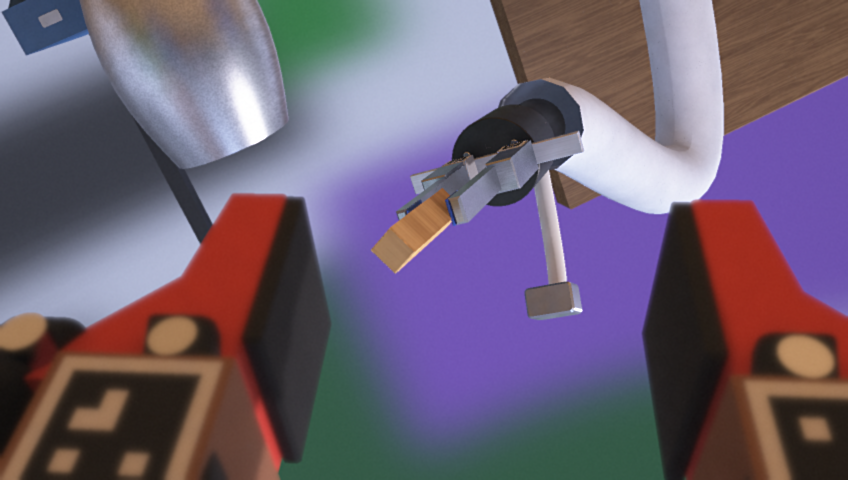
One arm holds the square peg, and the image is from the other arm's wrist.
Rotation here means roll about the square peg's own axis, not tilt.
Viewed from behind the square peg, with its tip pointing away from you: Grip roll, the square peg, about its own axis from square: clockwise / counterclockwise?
clockwise
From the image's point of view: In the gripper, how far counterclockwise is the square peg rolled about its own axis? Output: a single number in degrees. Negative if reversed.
32
